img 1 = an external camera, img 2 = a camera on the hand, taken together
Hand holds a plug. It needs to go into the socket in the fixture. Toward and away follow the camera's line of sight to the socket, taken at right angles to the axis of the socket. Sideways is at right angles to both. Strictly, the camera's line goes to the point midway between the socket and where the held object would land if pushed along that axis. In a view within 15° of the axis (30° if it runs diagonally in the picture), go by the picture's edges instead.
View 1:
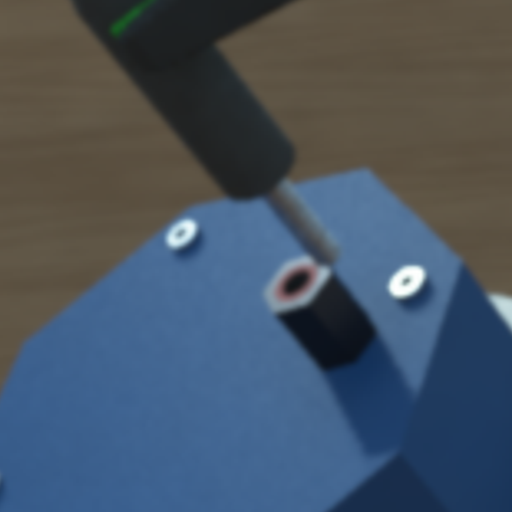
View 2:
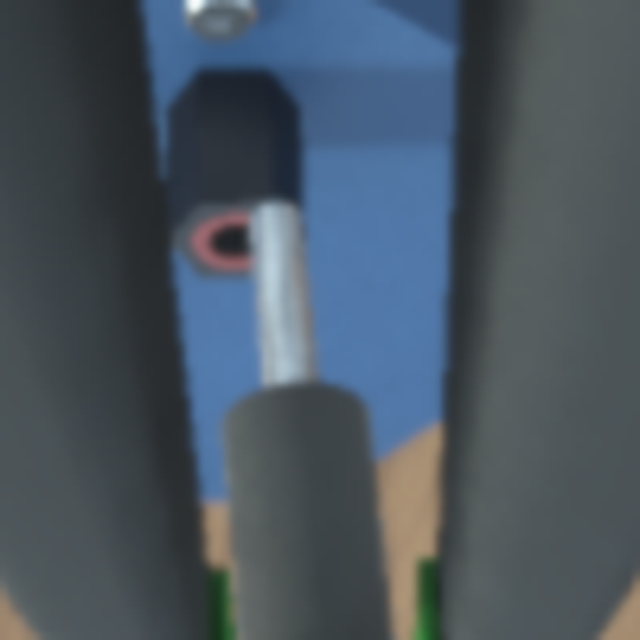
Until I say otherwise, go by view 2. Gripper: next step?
Swing the plug's tail end 3.1 degrees left, pivoting on its tip. Move the plug 3.0 mm left and 5.6 mm away from the camera. Then guide it straight in.
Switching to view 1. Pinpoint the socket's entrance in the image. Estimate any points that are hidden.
[296, 282]
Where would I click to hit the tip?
[330, 259]
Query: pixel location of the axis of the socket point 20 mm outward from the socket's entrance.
[214, 181]
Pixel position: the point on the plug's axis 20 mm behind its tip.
[251, 159]
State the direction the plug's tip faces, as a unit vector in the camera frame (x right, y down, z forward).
[0.48, 0.61, 0.63]
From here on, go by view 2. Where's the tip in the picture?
[275, 213]
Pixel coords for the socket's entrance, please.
[236, 241]
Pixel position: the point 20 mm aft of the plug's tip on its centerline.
[298, 447]
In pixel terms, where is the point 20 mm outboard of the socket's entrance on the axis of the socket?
[242, 468]
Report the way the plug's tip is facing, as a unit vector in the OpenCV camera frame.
[-0.07, -0.94, 0.34]
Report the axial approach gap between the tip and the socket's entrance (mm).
1.8
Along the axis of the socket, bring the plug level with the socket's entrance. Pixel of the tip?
[274, 193]
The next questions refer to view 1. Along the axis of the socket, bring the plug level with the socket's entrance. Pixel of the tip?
[337, 268]
